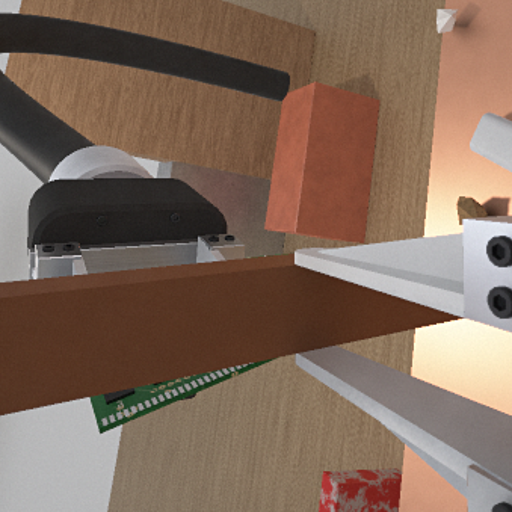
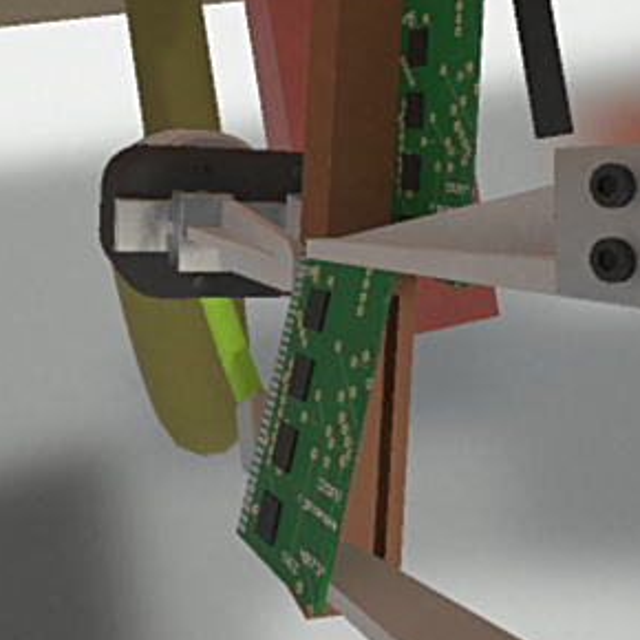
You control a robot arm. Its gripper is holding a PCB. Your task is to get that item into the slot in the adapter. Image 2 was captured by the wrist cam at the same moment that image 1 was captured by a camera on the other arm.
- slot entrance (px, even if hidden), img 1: (166, 288)
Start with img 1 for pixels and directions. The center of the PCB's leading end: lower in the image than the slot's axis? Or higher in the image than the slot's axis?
lower
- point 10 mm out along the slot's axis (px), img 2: (405, 451)
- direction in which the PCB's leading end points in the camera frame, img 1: [0.42, 0.07, -0.90]
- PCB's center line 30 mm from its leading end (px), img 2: (341, 416)
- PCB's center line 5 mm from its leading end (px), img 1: (206, 376)
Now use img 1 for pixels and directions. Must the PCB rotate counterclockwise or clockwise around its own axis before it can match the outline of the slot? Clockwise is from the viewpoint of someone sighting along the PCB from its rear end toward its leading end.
counterclockwise
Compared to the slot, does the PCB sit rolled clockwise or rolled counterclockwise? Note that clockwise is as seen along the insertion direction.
clockwise
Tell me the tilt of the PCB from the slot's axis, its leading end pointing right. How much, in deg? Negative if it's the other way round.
-4.8
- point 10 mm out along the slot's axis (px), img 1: (154, 282)
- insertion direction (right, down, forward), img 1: [0.50, -0.04, -0.86]
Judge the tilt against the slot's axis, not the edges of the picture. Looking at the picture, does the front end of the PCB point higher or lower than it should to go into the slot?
lower
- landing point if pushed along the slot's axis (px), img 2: (266, 373)
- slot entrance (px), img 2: (385, 434)
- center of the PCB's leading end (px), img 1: (211, 384)
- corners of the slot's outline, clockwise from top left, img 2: (386, 294), (399, 294), (384, 572), (371, 573)
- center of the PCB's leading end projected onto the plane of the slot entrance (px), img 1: (219, 390)
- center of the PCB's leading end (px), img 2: (274, 380)
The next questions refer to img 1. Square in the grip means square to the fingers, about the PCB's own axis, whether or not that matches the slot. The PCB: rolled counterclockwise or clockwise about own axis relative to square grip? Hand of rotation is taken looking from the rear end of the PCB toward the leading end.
clockwise
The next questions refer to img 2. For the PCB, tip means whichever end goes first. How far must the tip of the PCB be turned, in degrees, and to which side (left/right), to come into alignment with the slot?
6.3 degrees, right
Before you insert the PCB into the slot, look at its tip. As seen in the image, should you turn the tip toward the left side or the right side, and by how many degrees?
The right side, 6.3 degrees
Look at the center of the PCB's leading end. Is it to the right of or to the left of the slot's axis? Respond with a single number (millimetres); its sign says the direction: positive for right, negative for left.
-30
